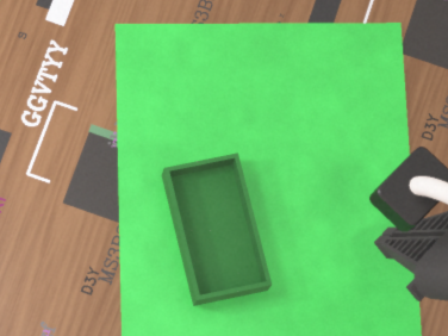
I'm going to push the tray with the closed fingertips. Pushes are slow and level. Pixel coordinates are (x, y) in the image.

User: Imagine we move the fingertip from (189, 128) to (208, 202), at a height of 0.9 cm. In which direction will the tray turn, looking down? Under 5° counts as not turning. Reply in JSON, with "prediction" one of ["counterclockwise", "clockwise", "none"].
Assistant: {"prediction": "none"}
